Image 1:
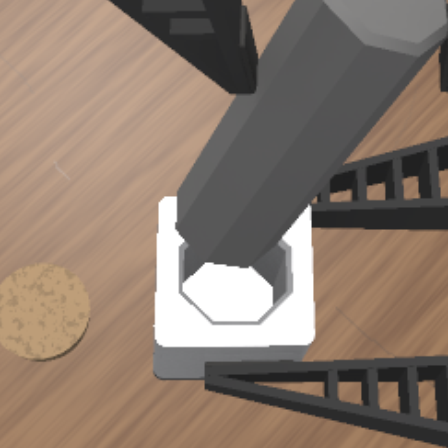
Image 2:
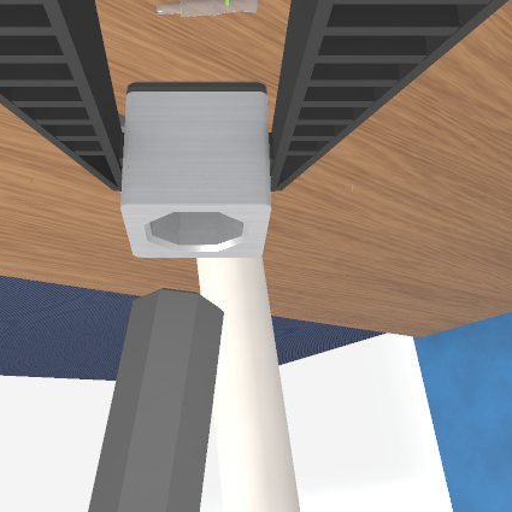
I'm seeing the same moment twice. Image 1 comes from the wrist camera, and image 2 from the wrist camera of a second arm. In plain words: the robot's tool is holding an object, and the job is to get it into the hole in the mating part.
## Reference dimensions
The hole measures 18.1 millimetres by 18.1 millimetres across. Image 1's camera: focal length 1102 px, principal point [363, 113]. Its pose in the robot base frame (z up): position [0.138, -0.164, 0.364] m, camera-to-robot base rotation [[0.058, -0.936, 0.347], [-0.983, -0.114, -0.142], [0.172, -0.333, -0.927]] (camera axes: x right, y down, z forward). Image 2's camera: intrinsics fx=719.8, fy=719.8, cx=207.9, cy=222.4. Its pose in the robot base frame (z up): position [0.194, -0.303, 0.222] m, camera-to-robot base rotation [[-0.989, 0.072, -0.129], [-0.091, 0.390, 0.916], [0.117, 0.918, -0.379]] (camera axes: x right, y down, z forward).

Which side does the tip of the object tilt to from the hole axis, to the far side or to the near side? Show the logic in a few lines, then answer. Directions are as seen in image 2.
If it were straight, the object would be seen about 74° from end-on
It's seen about 60° from end-on
Its rear end leans 74 - 60 = 14° to the near side, so its tip points to the far side
=> far side

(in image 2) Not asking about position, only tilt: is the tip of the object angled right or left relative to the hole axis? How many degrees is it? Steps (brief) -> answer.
Tip at [179, 310]
30 mm back along its center line: [153, 465]
If it were straight, that would be at [176, 475]
The difference has a component of 22.1 px left
At about 5.85 px/mm, that's 22.1 / 5.85 = 3.8 mm
Its rear end leans asin(3.8 / 30) = 7° that way, so its tip points right
=> right, 7°

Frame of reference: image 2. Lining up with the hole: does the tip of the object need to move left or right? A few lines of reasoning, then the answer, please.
Tip at [179, 310], hole at [196, 233]
Gap along the axis ≈ 14.9 mm
Pushed straight in, it lands at [180, 238]
Its miss has a component of 16.5 px left
Scale that way ≈ 5.05 px/mm
Offset = 16.5 / 5.05 = 3.3 mm
=> right

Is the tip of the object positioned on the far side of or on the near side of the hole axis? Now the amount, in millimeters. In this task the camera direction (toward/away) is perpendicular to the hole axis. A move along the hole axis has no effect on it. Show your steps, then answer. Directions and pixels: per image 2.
Image 2: tip at [179, 310], hole at [196, 233]
Image 1: tip at [224, 221], hole at [235, 269]
Let g be the gap along the axis, d the offset away from image 2's camera, and s the offset to the right in image 2
s ≈ -3.3 mm
In image 2 it looks 14.9 mm out along the axis: 0.92 g + 0.38 d = 14.9
In image 1 it looks -3.7 mm across the axis (right is positive): -0.98 d + 0.21 s = -3.7
Solving: g = 14.9 mm, d = 3.1 mm
=> far side, 3.1 mm
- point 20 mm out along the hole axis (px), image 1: [245, 230]
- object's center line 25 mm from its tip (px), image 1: [278, 146]
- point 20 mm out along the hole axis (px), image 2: [196, 332]
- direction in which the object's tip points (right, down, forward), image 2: [0.12, -0.78, 0.61]
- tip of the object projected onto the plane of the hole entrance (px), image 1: [218, 251]
